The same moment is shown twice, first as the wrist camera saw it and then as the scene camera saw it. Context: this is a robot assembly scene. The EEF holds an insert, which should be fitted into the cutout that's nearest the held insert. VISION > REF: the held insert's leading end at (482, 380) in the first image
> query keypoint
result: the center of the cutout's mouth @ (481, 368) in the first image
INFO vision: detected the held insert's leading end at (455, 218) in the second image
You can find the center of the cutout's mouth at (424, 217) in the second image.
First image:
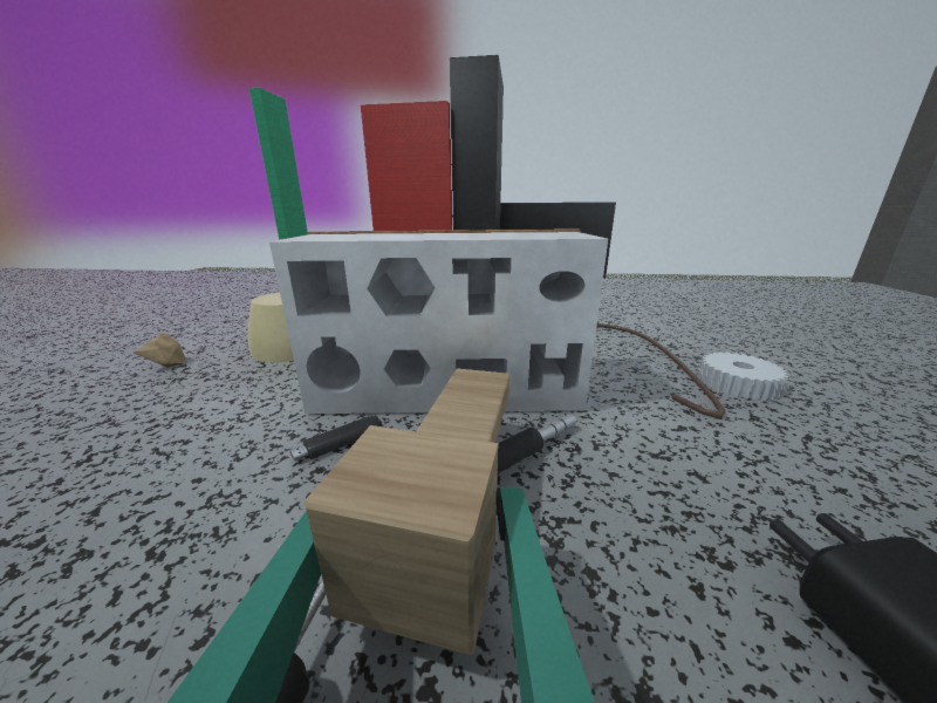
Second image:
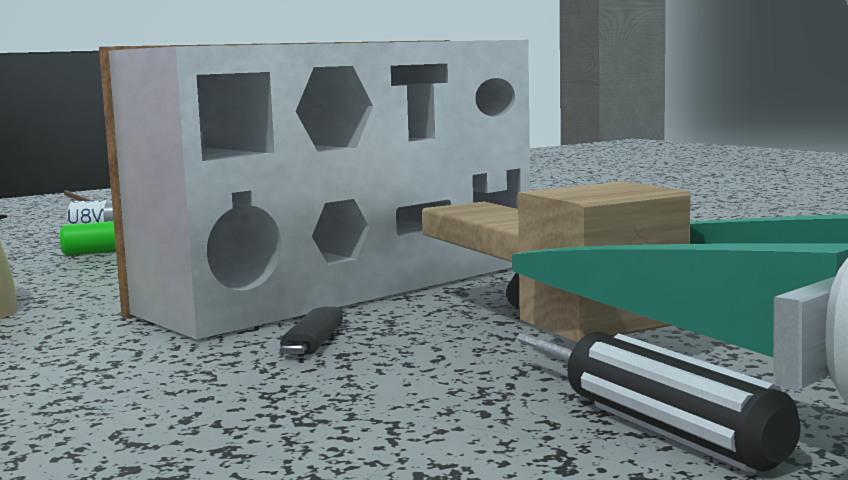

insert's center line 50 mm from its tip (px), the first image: (457, 435)
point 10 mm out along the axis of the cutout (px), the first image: (481, 375)
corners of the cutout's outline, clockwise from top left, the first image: (454, 359), (507, 358), (506, 377), (455, 377)
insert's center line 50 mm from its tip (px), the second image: (524, 236)
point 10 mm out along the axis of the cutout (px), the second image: (441, 219)
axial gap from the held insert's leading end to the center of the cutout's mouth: 18.3 mm
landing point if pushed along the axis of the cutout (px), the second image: (424, 213)
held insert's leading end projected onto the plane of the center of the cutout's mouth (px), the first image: (481, 365)

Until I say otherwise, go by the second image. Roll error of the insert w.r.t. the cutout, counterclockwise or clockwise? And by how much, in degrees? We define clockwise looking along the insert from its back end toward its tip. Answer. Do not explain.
0°

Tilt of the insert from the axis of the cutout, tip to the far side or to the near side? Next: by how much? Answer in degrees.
far side, 14°

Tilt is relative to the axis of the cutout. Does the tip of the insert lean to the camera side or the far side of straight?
It leans to the far side, by 14°.

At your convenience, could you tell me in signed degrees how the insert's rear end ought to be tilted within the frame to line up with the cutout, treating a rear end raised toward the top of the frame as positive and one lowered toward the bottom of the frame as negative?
+3°

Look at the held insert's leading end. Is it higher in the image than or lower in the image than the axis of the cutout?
higher

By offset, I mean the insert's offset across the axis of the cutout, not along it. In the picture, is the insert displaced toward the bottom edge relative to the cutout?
No

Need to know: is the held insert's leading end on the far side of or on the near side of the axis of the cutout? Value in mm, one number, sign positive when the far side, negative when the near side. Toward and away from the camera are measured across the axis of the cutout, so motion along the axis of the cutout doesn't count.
-0.3
